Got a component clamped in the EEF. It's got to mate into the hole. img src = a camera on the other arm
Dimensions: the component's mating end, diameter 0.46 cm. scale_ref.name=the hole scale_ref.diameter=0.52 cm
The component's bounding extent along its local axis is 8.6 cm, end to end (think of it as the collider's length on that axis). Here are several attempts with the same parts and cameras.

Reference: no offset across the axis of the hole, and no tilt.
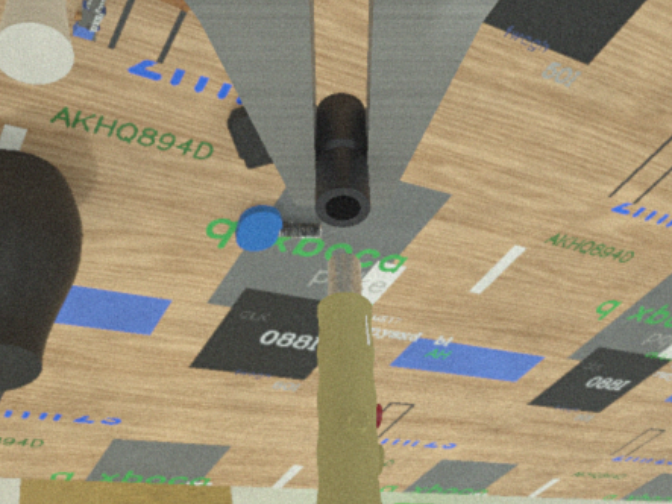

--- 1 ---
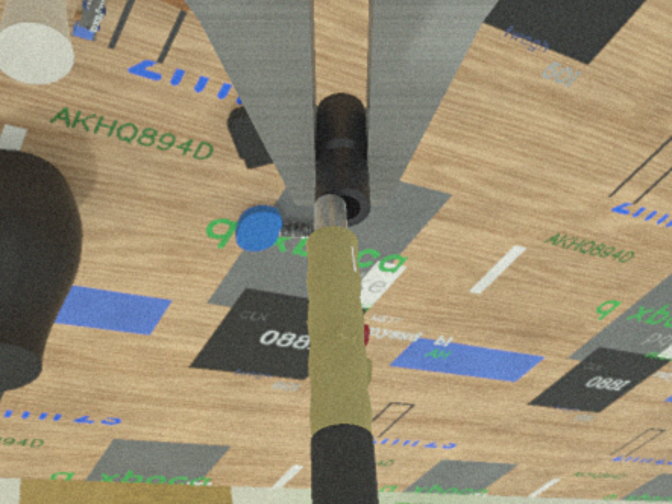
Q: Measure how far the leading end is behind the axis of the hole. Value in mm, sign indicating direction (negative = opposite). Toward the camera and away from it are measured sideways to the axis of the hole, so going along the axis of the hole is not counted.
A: -1.0

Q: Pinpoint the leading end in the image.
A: [330, 205]

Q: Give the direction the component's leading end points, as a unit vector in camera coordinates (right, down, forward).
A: [-0.04, -0.69, 0.72]

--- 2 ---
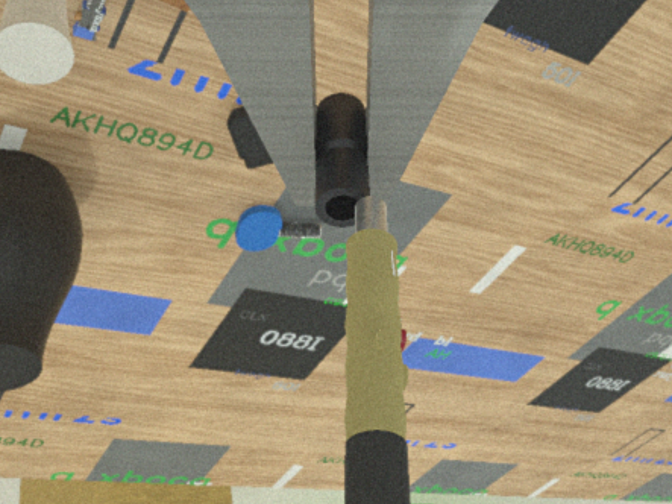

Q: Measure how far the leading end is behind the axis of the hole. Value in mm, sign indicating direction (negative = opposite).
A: -0.3

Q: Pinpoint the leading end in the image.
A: [370, 206]

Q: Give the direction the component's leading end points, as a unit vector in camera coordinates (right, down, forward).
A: [0.01, -0.71, 0.70]

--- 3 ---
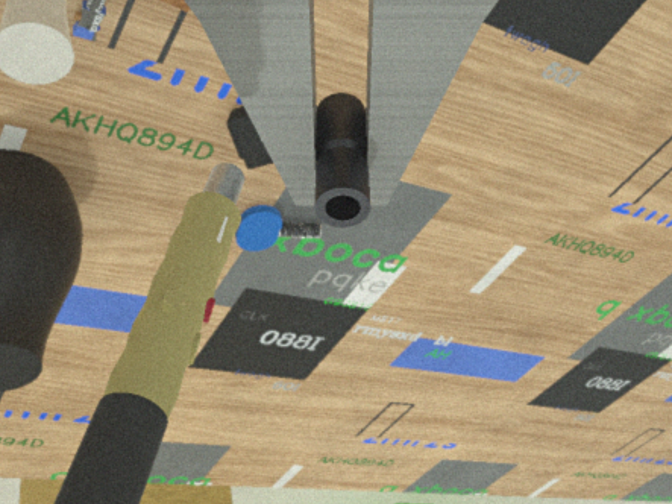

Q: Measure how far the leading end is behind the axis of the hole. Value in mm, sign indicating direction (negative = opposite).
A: -9.2

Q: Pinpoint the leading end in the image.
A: [228, 175]

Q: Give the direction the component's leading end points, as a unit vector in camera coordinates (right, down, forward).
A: [0.14, -0.65, 0.75]

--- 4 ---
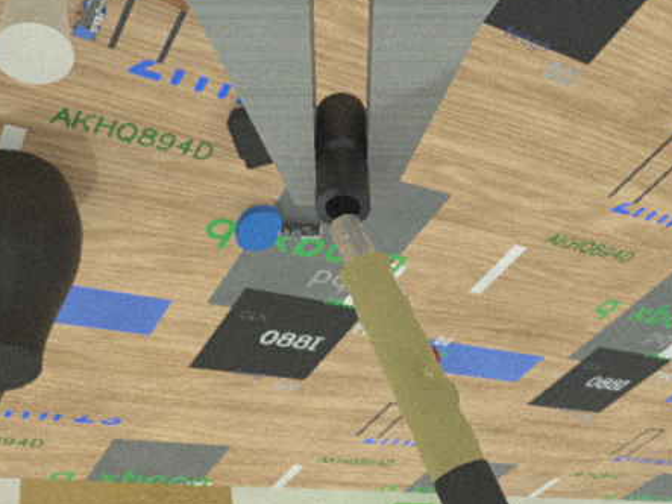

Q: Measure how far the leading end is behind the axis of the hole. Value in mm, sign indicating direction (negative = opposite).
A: 0.0

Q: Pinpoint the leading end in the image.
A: [343, 223]

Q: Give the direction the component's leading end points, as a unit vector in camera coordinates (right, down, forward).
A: [-0.36, -0.76, 0.54]

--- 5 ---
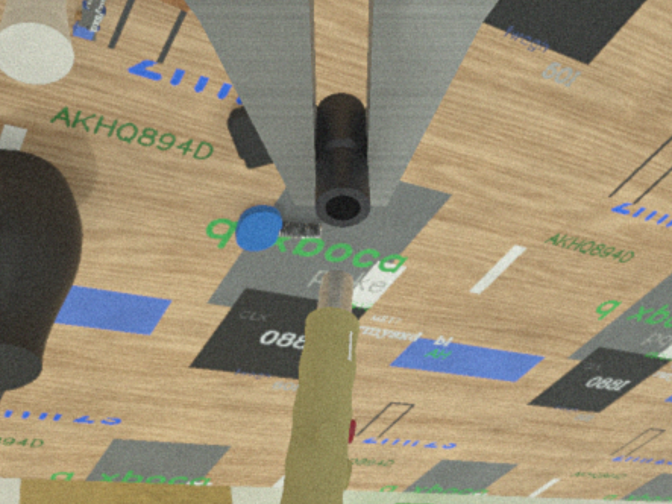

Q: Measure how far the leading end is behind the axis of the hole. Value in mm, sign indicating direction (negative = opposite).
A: 2.6

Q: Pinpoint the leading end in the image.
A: [337, 280]

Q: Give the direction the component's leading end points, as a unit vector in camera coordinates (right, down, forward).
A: [0.08, -0.68, 0.73]
